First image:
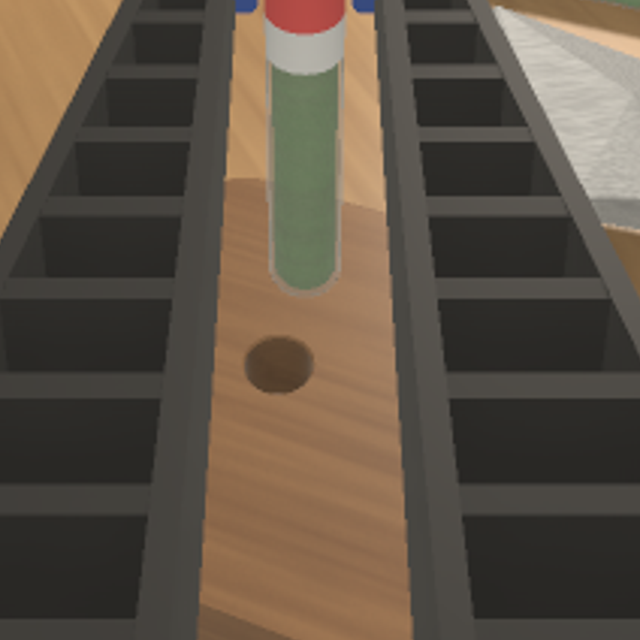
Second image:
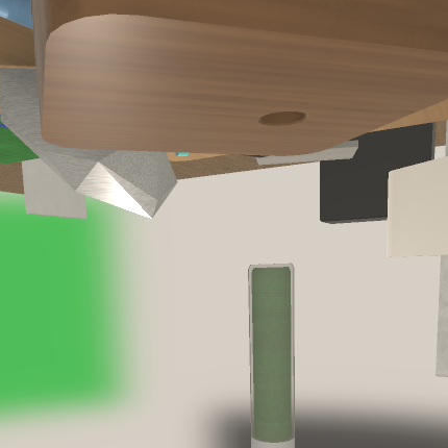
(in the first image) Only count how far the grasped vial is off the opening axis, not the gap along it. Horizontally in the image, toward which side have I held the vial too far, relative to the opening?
The right.
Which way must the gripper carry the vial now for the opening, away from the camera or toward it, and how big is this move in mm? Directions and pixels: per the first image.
Away from the camera, 13 mm.
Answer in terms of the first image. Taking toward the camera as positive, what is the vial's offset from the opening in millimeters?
13 mm
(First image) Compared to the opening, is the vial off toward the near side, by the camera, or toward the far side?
Toward the near side, 13 mm.
